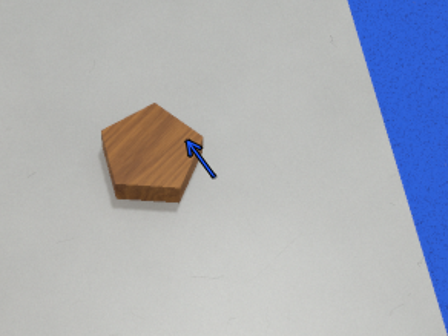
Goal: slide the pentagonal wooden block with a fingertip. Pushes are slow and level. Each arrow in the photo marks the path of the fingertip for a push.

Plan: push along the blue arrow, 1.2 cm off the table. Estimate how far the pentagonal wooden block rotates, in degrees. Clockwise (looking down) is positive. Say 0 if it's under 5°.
-29
